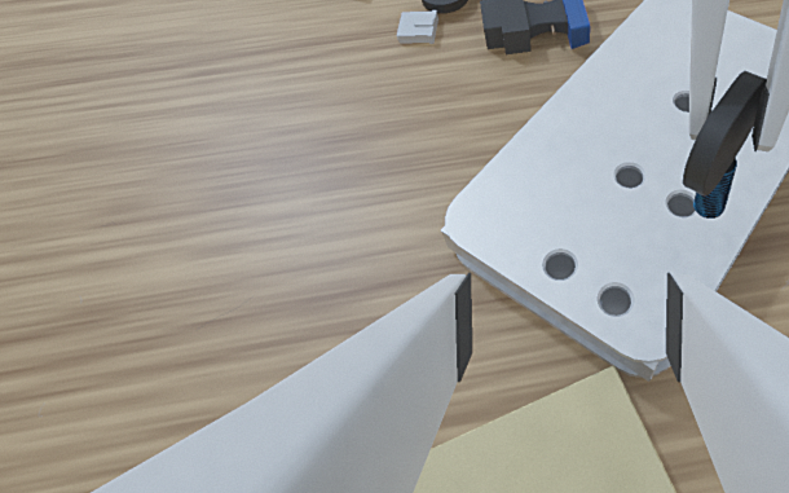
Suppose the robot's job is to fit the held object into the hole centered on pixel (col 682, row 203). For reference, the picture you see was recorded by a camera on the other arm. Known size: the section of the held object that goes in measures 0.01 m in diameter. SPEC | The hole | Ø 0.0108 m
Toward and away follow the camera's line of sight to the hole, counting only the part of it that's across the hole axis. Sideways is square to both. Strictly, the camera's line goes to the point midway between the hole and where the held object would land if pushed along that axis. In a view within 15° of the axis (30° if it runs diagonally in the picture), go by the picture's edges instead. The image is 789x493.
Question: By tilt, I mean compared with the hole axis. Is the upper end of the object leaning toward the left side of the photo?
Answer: Yes
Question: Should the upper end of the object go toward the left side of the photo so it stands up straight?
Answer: No
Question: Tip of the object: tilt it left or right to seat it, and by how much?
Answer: Left by 3°
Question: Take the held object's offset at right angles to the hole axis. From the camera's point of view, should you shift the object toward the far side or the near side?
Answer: The far side
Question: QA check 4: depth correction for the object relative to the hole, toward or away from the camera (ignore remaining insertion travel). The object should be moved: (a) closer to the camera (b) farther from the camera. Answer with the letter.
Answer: b
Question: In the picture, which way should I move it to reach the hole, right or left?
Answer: left
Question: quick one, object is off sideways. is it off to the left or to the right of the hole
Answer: to the right
